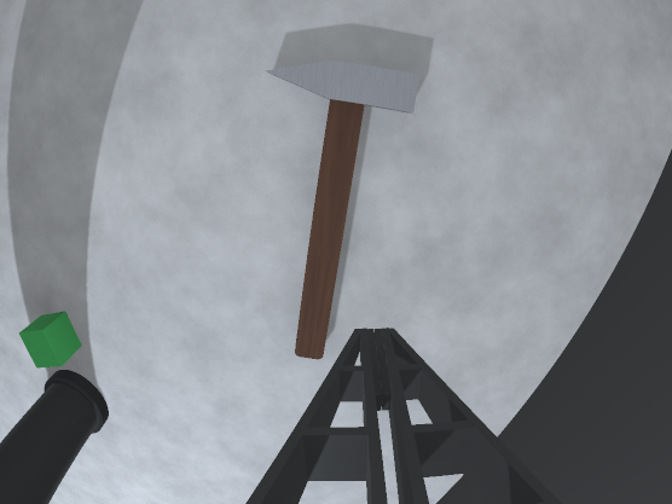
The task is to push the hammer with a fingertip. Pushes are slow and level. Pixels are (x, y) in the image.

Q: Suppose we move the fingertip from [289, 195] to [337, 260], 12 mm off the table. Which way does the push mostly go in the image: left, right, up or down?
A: down

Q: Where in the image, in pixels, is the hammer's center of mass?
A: [351, 102]

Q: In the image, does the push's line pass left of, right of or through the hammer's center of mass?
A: Left of it

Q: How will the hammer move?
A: It slides, and turns counterclockwise by about 15° (seen from above).
